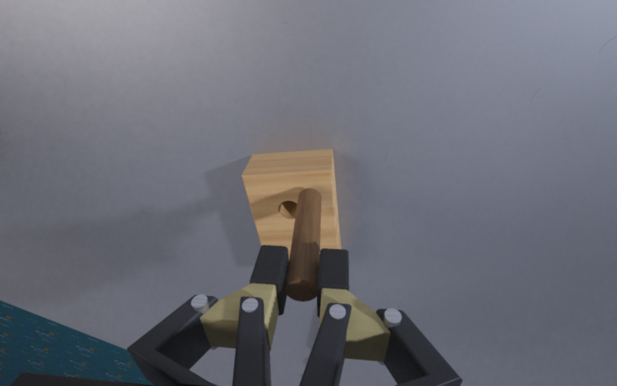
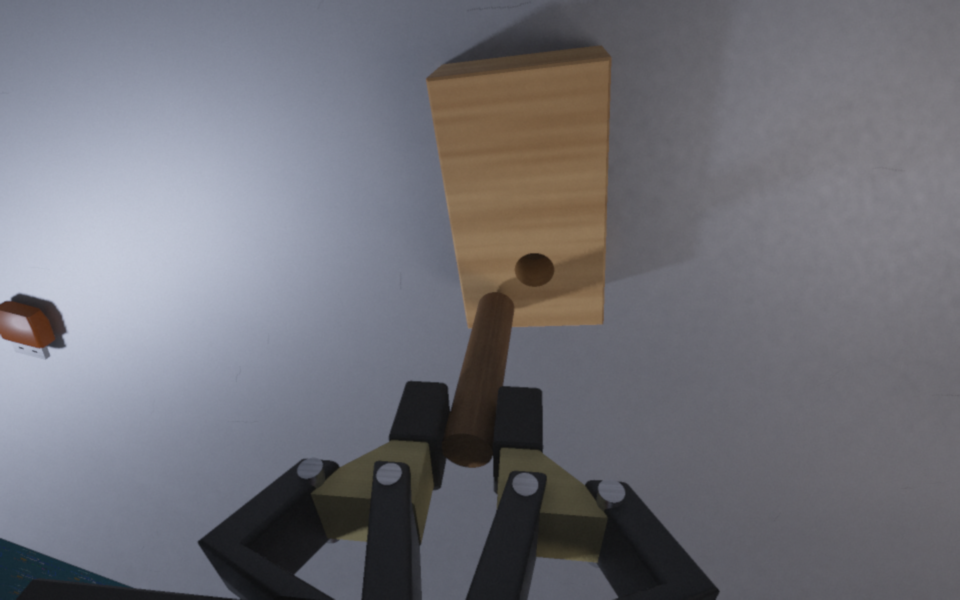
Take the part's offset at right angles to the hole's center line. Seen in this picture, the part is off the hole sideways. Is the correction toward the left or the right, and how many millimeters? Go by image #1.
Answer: Toward the left, 8.9 mm
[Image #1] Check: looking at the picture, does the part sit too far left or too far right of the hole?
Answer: Too far right
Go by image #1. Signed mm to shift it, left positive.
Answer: 8.9 mm
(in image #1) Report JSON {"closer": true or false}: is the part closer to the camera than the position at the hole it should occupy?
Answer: {"closer": true}
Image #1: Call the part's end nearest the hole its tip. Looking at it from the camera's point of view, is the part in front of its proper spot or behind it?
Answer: front
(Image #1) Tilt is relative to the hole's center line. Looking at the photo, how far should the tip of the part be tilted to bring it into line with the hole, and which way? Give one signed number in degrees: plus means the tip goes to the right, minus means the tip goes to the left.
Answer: 2.0°
